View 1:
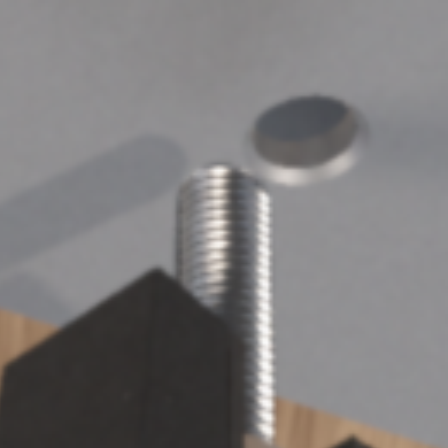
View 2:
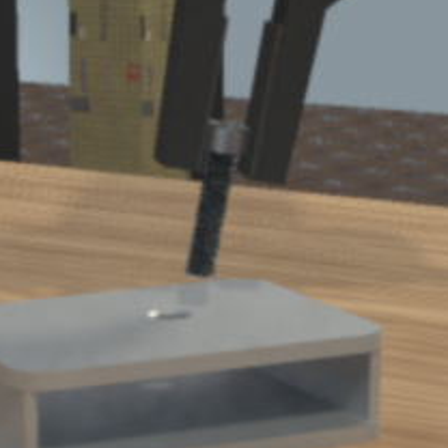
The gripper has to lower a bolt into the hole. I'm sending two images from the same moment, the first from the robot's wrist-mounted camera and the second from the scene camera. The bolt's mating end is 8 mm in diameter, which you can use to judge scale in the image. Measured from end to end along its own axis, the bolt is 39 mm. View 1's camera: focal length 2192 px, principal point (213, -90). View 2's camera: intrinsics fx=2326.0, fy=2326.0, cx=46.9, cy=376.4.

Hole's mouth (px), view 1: (306, 140)
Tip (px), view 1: (223, 196)
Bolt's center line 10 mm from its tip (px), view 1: (222, 279)
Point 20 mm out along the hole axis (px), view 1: (343, 321)
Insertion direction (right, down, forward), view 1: [-0.12, -0.65, 0.75]
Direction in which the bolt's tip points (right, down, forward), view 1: [0.01, -0.55, 0.84]
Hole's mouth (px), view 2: (170, 314)
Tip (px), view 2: (198, 275)
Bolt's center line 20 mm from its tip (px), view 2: (213, 197)
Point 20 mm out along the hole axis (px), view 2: (170, 235)
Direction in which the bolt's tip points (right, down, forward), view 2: [-0.17, 0.96, 0.21]
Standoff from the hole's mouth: 9 mm
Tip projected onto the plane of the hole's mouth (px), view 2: (198, 309)
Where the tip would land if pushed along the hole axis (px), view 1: (211, 122)
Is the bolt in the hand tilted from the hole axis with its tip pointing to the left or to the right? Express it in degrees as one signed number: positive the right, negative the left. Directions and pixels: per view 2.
-10.5
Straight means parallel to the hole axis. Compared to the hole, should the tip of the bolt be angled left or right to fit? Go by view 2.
Right.
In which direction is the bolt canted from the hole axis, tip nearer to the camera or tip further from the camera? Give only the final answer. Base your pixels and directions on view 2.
Nearer
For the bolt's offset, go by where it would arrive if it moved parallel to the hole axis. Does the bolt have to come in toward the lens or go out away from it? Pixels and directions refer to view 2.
in
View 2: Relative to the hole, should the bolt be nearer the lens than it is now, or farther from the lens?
Nearer
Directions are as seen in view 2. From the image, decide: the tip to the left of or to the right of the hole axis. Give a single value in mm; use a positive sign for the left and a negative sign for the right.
-7
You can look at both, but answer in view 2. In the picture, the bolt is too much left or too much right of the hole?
Too much right
